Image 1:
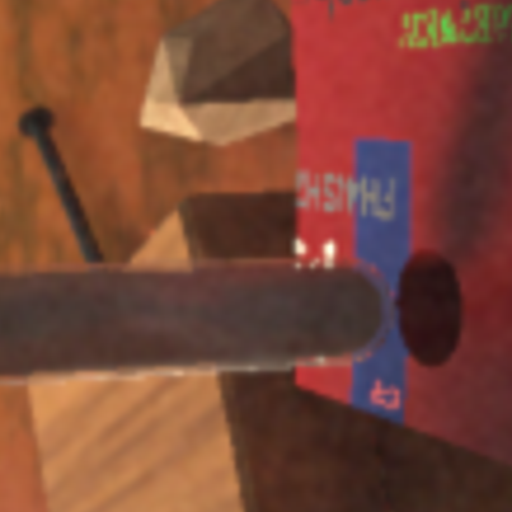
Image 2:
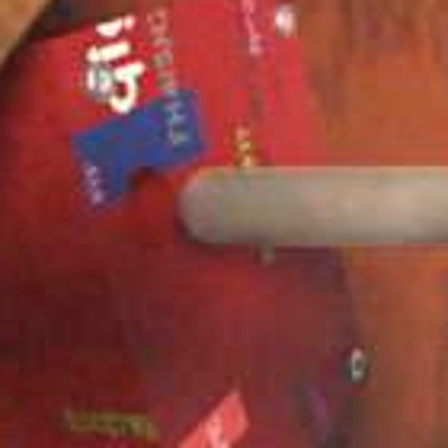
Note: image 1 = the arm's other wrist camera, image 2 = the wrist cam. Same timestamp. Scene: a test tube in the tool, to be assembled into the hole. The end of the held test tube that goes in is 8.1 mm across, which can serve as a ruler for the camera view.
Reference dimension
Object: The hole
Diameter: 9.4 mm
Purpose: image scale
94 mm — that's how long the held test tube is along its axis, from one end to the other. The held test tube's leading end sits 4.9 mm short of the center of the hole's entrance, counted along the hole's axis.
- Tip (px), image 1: (381, 308)
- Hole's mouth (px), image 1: (428, 308)
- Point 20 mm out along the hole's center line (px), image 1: (223, 323)
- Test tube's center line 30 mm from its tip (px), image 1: (56, 323)
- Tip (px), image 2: (184, 205)
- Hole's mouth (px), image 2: (150, 208)
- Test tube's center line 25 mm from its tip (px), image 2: (389, 207)
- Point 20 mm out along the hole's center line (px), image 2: (297, 198)
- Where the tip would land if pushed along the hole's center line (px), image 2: (151, 207)
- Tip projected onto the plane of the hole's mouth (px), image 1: (428, 305)
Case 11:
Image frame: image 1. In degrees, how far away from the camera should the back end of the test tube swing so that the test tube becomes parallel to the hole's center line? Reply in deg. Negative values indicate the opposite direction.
4
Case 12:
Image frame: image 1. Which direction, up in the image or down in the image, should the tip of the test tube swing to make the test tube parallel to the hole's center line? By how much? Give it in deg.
Up, 1°
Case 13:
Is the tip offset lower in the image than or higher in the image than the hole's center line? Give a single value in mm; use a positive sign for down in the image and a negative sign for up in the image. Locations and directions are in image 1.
-0.2
